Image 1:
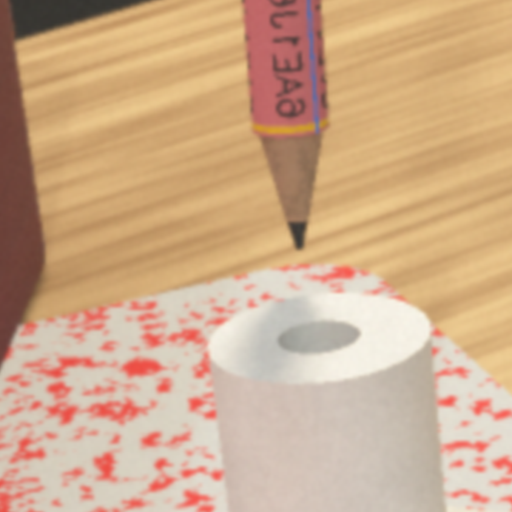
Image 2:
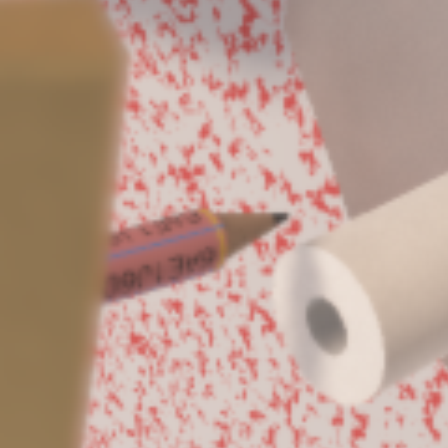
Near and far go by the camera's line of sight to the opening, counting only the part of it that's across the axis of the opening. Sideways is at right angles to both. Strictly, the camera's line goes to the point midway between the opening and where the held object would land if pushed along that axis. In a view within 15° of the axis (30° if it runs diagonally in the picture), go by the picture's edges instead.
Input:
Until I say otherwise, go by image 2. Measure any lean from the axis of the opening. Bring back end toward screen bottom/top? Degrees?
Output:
Toward screen bottom, 5.3°
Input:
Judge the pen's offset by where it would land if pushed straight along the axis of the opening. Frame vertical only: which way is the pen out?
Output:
Toward the top
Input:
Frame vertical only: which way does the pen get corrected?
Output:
Toward the bottom
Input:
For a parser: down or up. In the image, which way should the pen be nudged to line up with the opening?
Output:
down
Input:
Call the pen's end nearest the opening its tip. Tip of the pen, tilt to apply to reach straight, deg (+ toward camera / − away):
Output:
5.1°
